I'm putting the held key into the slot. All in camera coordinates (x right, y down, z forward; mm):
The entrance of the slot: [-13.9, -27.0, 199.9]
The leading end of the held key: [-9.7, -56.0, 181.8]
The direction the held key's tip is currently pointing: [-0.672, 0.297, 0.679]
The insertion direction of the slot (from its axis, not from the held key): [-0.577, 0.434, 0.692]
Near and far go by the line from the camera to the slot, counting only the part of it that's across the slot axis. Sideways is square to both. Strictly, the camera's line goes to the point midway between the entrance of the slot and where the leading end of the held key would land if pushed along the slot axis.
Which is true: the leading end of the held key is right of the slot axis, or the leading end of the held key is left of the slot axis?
Left
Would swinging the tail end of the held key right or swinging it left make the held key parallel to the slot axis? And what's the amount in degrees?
9° left
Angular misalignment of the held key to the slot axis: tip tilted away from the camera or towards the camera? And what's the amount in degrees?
2° away
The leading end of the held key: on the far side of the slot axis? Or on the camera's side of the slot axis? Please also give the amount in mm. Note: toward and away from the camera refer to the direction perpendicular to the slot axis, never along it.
7 mm to the far side
